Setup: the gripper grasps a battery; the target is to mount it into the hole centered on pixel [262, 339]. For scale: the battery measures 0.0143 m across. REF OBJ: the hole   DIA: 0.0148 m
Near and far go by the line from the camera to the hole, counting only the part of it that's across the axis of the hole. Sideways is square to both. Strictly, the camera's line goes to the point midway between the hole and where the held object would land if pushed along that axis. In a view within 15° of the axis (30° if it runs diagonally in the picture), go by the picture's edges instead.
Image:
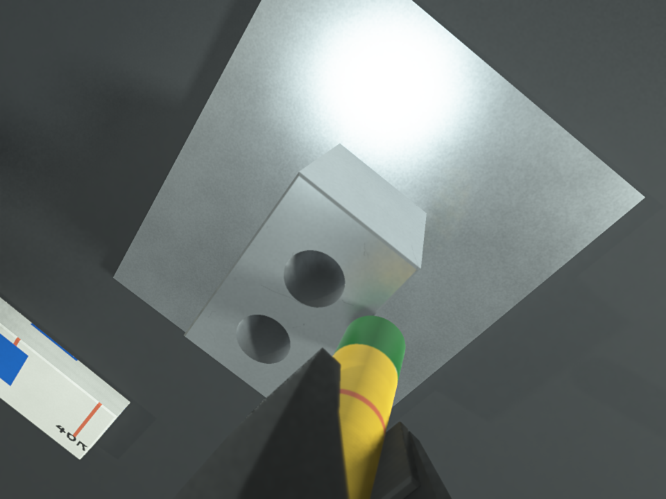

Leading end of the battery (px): [374, 342]
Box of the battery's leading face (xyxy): [344, 314, 405, 369]
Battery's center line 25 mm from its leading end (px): [347, 415]
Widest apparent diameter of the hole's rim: 58 px
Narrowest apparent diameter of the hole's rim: 45 px
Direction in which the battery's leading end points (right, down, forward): [0.28, -0.32, 0.90]
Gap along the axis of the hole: 2.5 mm
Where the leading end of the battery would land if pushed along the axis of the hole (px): [376, 336]

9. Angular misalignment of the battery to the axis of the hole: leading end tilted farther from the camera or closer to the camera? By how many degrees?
Farther, 1°

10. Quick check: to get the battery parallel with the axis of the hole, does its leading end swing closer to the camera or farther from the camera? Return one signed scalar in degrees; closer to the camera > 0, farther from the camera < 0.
1

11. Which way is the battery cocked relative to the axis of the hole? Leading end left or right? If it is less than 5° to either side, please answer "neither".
neither

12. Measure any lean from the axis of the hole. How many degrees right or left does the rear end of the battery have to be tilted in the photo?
4° right.

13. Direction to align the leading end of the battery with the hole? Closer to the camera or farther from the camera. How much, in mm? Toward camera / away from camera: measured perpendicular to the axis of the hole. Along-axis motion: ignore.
Farther, 15.6 mm

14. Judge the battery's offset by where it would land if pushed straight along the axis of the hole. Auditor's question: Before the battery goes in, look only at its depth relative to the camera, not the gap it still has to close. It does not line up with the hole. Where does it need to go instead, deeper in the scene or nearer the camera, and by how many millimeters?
Deeper in the scene, 15.6 mm
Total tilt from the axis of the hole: 4°
